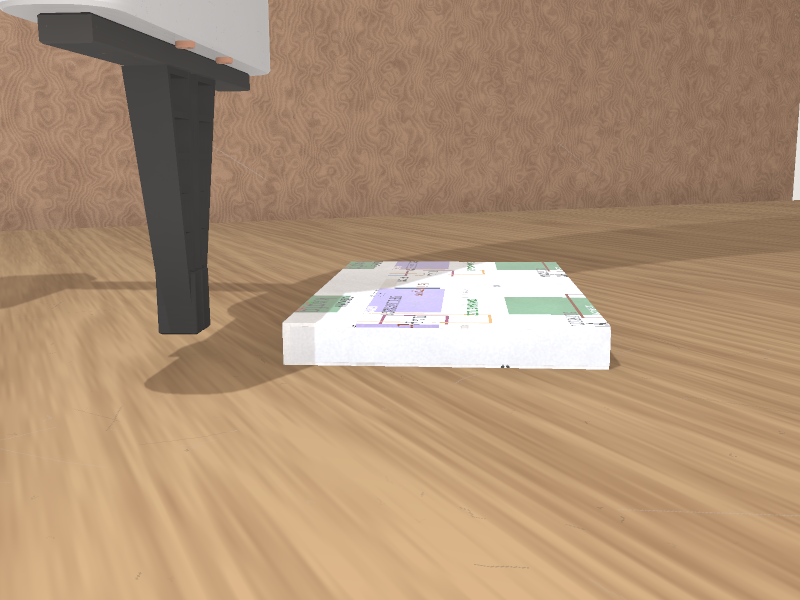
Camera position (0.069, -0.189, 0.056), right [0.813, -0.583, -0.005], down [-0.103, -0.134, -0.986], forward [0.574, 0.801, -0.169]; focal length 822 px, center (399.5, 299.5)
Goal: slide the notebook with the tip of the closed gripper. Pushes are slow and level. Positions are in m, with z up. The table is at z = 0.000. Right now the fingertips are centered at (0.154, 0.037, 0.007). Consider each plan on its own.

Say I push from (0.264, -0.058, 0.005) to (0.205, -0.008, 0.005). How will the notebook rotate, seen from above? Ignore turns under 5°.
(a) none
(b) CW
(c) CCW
b

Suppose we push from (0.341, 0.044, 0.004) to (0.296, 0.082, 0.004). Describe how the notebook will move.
It slides, and turns counterclockwise by about 20° (seen from above).

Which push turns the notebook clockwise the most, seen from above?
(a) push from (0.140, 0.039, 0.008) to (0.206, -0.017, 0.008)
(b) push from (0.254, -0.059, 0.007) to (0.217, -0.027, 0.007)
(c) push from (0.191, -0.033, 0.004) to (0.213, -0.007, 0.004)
(b)
